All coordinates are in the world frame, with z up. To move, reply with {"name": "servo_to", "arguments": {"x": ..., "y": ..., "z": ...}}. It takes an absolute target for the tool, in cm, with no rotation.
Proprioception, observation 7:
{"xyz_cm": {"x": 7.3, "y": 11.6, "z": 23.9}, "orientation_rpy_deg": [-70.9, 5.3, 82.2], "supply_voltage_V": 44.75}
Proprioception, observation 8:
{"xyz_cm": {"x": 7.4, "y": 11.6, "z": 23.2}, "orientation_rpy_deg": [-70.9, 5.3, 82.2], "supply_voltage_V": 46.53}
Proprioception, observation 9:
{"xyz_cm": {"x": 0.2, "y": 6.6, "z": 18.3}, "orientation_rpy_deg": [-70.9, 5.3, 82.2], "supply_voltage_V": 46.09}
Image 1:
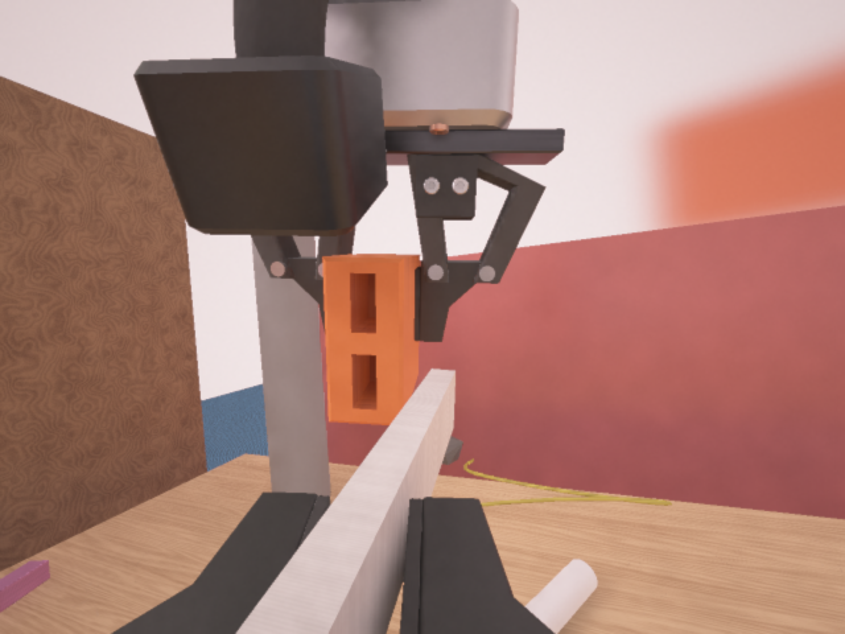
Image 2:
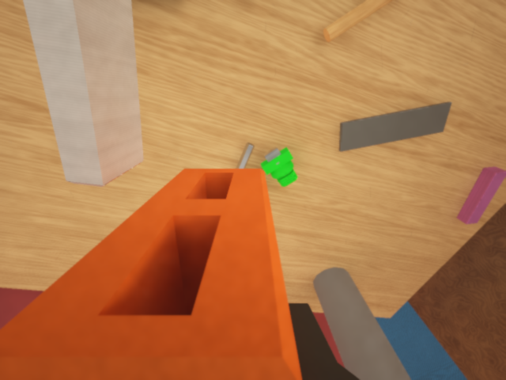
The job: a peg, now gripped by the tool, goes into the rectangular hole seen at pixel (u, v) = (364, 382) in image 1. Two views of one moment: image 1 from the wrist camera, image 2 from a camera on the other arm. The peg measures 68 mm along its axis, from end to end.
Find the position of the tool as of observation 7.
{"x": 7.3, "y": 11.6, "z": 23.9}
